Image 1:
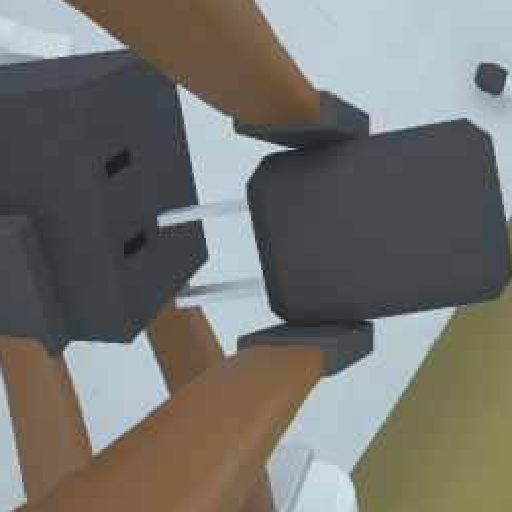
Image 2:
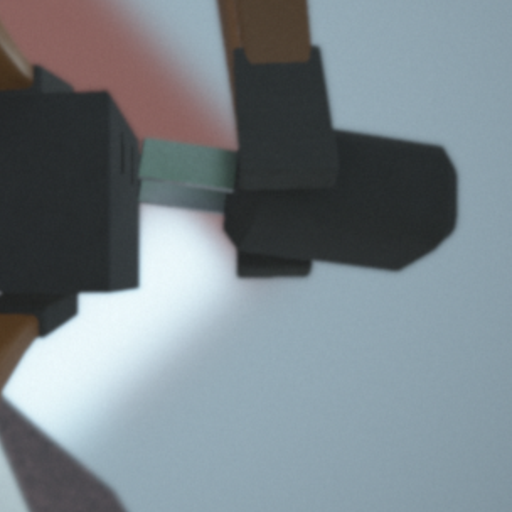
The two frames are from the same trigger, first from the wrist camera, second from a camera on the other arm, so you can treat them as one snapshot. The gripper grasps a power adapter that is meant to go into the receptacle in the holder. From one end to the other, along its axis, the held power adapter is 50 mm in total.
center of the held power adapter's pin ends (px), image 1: [172, 258]
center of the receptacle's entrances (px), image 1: [127, 203]
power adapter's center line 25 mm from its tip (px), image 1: [330, 232]
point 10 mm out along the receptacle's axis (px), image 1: [187, 201]
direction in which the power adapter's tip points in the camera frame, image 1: [-0.97, 0.17, 0.18]
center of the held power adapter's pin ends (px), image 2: [139, 171]
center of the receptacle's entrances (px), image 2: [127, 159]
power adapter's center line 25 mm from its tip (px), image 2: [291, 193]
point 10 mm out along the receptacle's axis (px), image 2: [183, 157]
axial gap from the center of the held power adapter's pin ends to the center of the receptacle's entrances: 3.4 mm
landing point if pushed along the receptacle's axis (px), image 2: [118, 172]
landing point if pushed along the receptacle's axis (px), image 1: [152, 258]

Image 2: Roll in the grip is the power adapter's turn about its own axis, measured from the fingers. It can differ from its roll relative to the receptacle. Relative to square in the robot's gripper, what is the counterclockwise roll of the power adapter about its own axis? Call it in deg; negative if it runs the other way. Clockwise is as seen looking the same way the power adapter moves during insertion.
11

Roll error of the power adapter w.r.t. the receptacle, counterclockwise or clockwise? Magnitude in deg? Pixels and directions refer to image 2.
11 degrees clockwise

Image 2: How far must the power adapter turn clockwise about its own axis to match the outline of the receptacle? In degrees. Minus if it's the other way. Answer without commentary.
-11

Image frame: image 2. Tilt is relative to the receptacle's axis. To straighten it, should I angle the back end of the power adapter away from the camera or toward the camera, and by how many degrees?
Toward the camera, 4 degrees

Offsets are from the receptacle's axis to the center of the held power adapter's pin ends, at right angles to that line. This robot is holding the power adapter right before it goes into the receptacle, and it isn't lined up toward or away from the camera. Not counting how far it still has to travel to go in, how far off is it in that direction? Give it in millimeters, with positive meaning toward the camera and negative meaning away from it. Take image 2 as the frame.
+11.2 mm

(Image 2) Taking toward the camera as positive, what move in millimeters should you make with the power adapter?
-11.2 mm

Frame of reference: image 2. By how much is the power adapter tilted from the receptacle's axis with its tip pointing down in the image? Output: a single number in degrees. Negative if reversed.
-10

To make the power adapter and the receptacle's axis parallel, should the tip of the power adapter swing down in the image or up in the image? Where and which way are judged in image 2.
down

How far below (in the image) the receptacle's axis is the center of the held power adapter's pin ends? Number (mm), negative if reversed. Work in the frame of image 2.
2.1

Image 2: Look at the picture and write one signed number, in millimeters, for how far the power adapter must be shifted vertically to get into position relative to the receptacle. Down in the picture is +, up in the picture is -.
-2.1 mm

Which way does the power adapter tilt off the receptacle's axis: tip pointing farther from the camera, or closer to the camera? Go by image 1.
closer

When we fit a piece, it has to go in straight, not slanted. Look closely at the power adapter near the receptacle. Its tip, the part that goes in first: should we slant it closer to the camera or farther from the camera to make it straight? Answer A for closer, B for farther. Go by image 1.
B

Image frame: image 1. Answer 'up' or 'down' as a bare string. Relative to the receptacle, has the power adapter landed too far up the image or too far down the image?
down

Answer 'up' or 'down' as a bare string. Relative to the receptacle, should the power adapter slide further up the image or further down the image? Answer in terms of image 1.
up

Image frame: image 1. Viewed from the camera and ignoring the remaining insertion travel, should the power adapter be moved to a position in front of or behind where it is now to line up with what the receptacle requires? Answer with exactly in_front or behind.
in_front
